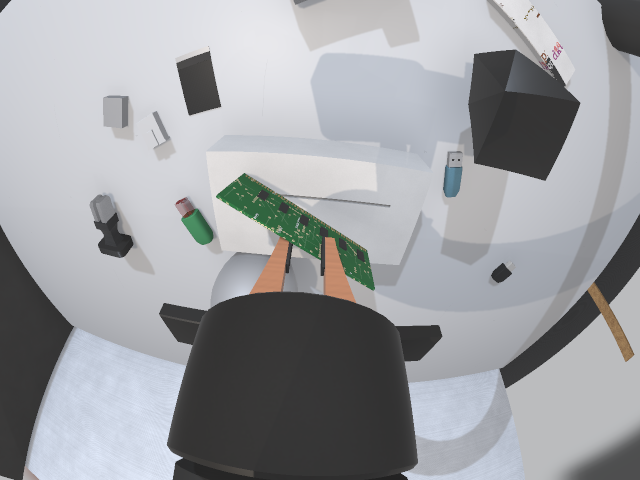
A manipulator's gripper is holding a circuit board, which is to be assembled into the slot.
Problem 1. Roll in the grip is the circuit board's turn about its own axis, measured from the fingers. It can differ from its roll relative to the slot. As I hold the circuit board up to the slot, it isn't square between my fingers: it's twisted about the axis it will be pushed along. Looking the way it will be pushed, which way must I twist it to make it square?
Counterclockwise
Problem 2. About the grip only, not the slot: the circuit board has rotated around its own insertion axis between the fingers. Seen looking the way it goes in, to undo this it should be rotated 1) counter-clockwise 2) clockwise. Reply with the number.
1
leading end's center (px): (307, 213)
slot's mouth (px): (318, 198)
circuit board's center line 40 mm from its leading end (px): (300, 244)
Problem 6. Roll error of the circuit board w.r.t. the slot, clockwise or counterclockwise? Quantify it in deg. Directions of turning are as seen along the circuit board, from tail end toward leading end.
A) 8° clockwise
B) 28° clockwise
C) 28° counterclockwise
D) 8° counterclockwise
B
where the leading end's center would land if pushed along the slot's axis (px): (308, 208)
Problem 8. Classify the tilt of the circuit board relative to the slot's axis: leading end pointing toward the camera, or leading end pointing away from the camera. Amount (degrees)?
away, 10°
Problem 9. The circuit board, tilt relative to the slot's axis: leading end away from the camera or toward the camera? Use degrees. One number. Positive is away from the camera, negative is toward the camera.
10
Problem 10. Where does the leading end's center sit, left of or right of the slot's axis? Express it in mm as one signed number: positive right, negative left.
-6.1
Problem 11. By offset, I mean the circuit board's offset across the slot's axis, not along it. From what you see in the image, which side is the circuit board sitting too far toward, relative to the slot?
The left
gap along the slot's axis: 6.3 mm
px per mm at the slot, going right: 1.5
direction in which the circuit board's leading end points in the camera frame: [0.05, -0.49, 0.87]
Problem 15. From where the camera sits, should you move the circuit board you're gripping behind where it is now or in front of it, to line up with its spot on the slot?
In front
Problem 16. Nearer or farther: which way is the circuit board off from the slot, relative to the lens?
Farther
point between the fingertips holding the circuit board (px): (307, 239)
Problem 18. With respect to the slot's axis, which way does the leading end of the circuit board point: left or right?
right
